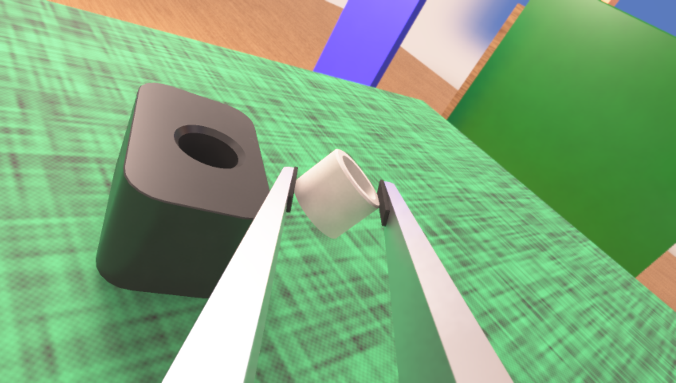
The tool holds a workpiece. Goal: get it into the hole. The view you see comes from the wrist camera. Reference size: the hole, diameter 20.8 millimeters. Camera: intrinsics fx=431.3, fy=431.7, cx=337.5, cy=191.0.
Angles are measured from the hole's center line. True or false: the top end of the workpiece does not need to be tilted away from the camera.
True

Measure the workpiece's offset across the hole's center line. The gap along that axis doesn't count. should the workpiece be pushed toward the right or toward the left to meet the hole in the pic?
toward the left

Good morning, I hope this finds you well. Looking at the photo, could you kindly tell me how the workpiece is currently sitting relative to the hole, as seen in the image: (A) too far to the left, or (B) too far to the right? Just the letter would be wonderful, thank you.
B

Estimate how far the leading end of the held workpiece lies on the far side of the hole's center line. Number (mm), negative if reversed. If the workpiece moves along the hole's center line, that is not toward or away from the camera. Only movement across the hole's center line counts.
-26.2

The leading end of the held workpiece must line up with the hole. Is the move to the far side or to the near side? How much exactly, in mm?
26.2 mm to the far side

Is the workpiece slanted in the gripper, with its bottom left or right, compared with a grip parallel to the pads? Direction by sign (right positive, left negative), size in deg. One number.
-42

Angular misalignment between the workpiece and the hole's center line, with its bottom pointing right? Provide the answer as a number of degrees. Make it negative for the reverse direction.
-23

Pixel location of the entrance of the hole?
x=211, y=146

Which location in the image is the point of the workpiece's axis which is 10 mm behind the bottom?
x=343, y=189

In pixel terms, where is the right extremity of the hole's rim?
x=239, y=159

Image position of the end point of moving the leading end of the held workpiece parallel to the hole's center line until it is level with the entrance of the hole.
x=299, y=236

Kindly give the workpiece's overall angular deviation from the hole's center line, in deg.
24
